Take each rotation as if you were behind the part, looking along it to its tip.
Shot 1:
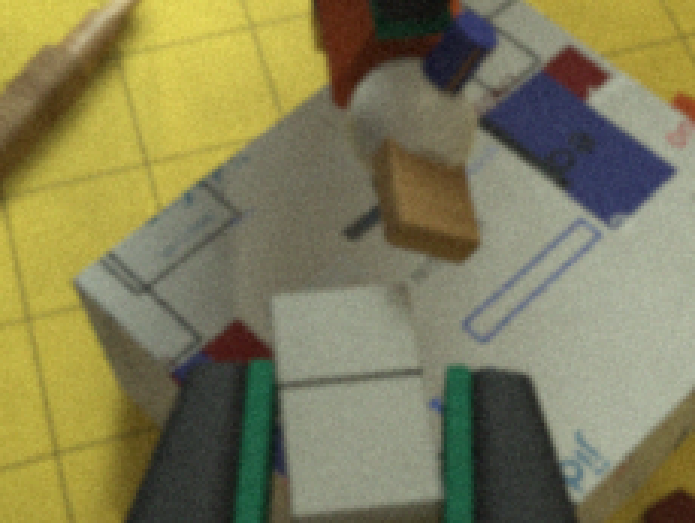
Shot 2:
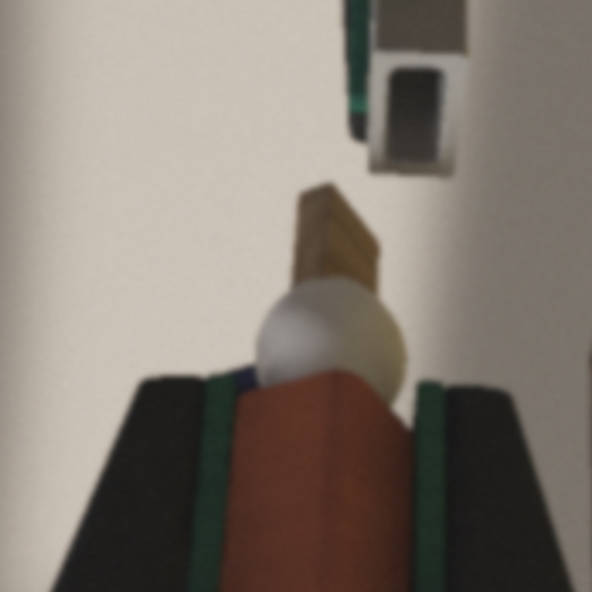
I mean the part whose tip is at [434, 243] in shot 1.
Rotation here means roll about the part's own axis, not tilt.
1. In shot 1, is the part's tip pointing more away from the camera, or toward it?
toward
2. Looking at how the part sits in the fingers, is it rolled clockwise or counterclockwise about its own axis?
counterclockwise
